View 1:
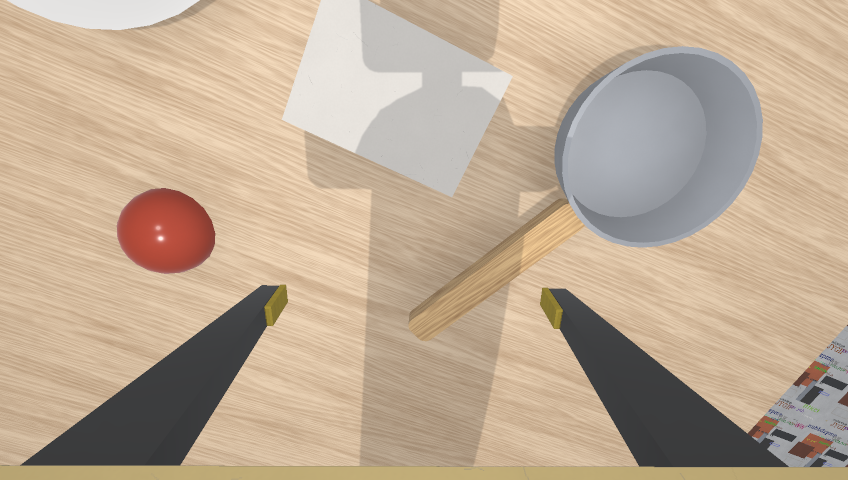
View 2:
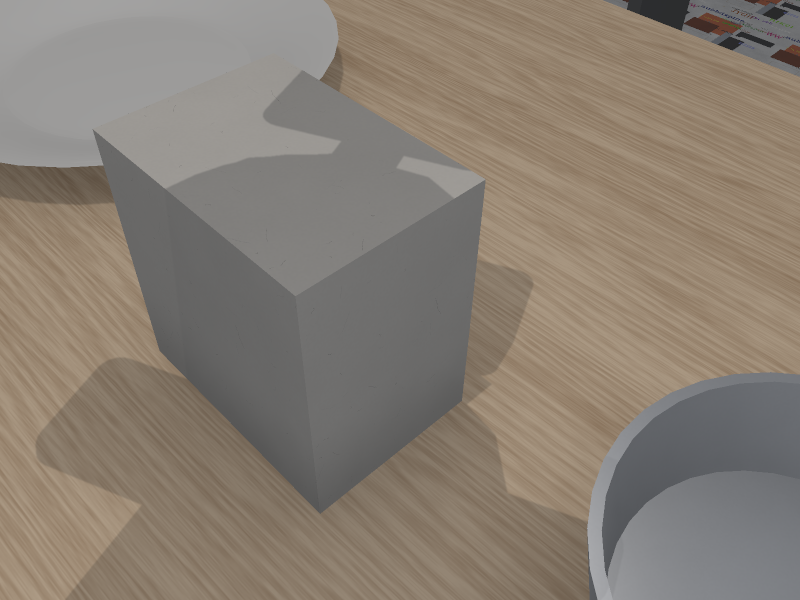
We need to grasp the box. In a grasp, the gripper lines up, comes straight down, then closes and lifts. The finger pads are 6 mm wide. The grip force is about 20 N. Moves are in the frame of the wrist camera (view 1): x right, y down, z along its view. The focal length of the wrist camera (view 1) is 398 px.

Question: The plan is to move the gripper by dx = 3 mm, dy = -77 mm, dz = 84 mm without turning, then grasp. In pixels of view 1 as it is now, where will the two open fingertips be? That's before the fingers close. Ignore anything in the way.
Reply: (347, 126) and (499, 129)

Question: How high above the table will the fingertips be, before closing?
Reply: 67 mm

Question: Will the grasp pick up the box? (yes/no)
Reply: no

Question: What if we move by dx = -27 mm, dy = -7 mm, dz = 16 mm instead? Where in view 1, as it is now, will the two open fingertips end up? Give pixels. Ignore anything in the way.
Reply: (228, 268) and (454, 271)

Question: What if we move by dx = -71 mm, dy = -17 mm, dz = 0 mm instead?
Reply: (64, 238) and (320, 241)

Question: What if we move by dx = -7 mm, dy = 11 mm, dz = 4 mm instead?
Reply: (268, 325) and (514, 327)

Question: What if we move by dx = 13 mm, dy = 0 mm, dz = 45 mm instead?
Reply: (352, 279) and (539, 281)
